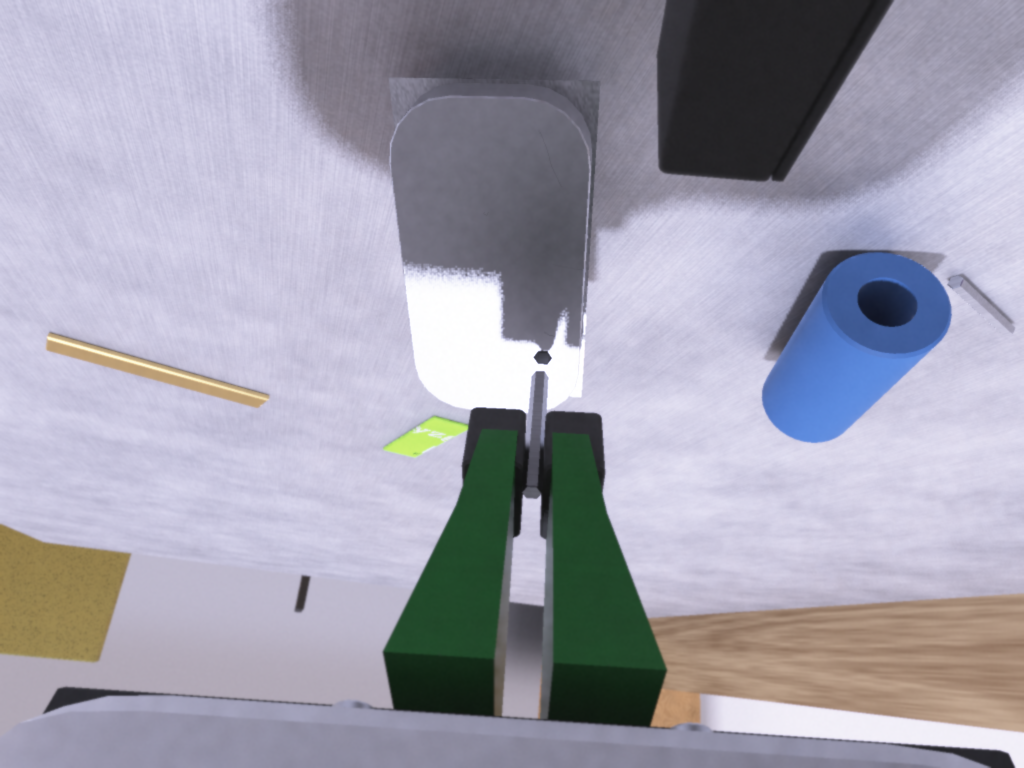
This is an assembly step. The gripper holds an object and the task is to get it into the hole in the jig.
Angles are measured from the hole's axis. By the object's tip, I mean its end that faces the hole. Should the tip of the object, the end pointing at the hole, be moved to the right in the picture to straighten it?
Yes

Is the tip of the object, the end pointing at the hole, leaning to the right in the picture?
No

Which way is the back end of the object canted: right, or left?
It's canted right.
